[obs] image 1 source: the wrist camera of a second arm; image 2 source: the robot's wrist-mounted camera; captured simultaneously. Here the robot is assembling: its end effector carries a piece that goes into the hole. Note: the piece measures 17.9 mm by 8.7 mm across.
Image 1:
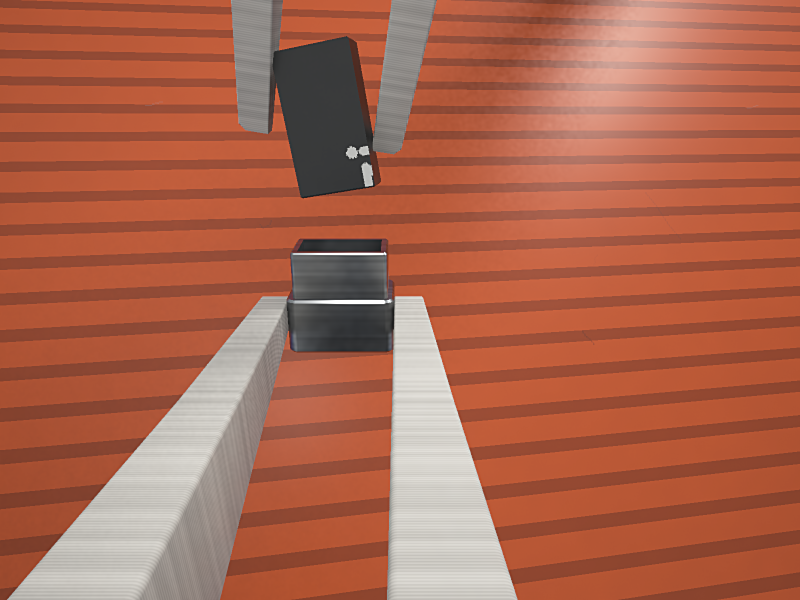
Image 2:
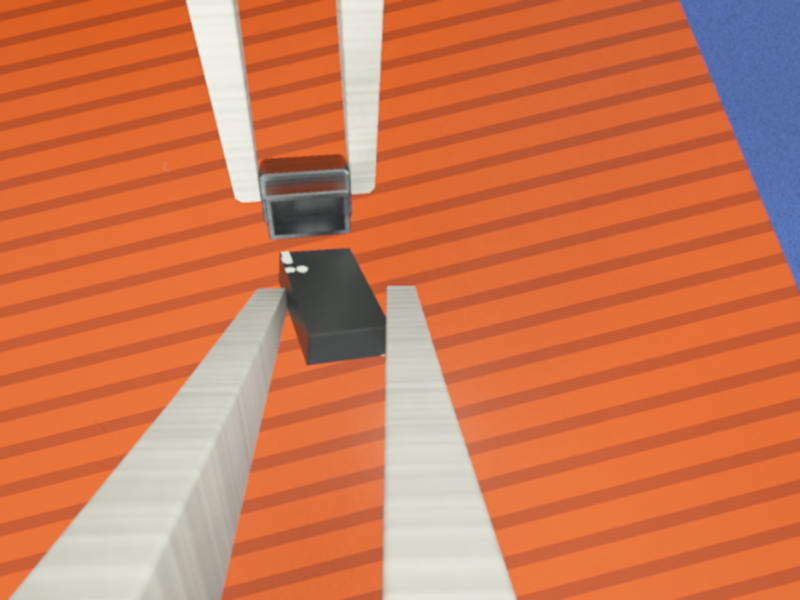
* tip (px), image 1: (342, 190)
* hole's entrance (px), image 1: (340, 245)
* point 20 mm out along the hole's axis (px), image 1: (337, 157)
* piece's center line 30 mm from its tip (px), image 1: (315, 56)
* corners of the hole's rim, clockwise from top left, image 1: (303, 239), (381, 239), (380, 251), (296, 251)
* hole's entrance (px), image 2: (308, 216)
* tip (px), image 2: (313, 263)
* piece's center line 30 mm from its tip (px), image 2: (346, 339)
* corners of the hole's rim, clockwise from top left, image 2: (270, 201), (343, 196), (345, 229), (274, 235)
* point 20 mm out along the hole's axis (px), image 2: (313, 252)
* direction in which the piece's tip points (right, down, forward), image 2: [-0.34, -0.59, 0.73]
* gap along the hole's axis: 11.2 mm
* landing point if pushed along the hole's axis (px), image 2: (311, 243)
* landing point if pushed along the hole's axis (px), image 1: (343, 236)

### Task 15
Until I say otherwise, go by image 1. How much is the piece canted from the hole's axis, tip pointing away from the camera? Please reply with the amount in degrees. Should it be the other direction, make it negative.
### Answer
-6.4

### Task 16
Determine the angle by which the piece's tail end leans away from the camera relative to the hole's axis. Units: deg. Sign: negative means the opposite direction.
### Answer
6.4

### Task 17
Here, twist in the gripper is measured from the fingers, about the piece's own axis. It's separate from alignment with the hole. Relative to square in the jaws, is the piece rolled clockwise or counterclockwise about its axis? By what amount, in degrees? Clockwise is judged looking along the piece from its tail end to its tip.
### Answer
clockwise, 9.3 deg

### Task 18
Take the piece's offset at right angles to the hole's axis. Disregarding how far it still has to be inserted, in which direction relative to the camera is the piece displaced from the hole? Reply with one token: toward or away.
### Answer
away

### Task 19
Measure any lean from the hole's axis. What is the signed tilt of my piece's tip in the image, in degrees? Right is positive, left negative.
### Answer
9.1°

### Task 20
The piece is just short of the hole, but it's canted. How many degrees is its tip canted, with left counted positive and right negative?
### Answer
-9.1°

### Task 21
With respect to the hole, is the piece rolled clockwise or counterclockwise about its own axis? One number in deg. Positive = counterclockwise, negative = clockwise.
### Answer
-7.5

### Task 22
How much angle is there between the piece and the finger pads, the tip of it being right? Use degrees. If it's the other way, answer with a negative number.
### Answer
18.7

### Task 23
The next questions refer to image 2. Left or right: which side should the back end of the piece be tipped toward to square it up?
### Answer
Left
